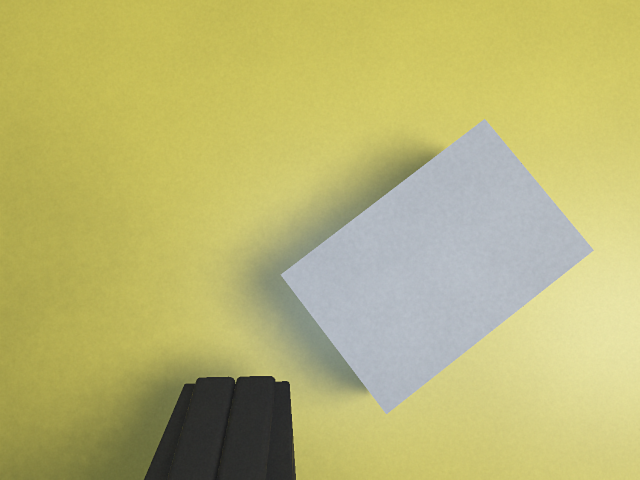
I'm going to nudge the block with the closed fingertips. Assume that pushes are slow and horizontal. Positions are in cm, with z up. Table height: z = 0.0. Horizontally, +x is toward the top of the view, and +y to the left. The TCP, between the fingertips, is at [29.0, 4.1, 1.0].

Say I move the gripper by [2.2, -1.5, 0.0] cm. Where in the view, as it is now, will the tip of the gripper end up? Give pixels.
[335, 304]

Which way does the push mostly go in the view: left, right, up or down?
up

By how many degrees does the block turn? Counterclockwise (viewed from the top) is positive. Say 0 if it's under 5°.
-19
